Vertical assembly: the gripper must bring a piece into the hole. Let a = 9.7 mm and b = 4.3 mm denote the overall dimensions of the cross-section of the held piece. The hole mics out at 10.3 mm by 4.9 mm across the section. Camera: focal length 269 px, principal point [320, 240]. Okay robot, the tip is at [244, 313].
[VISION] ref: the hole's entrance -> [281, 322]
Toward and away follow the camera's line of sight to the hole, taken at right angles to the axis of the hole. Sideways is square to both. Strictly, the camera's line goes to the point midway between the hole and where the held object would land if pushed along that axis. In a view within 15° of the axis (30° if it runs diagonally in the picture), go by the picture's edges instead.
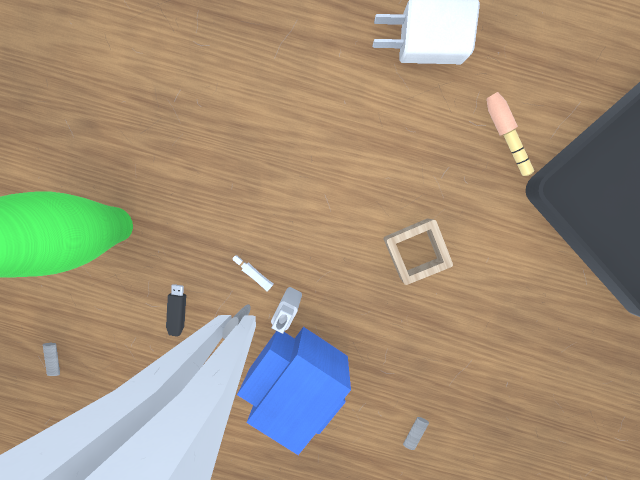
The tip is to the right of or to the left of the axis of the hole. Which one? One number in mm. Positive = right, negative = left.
-19.9
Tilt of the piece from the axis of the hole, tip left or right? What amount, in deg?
0 degrees
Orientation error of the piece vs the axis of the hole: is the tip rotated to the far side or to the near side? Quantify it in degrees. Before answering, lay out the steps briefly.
If it were straight, the piece would be seen about 30° from end-on
It's seen about 17° from end-on
Its back end leans 30 - 17 = 13° to the near side, so its tip points to the far side
Answer: 13 degrees to the far side
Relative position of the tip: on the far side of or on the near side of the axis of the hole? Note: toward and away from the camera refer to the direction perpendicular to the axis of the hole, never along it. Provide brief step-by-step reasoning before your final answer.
Tip at [244, 313], hole at [281, 322]
Gap along the axis ≈ 25.2 mm
Pushed straight in, it lands at [257, 294]
Its miss has a component of 12.9 px to the near side
Scale that way ≈ 1.59 px/mm
Offset = 12.9 / 1.59 = 8.1 mm
Answer: Near side
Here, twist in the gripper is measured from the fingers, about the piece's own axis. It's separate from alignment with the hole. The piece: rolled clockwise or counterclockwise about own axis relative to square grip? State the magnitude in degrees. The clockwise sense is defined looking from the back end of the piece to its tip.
31 degrees clockwise
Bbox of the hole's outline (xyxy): [276, 314, 286, 329]
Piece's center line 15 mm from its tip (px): [236, 321]
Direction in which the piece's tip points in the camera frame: [-0.07, 0.04, 1.00]
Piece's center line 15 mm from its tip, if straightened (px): [233, 328]
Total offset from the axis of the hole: 21.5 mm
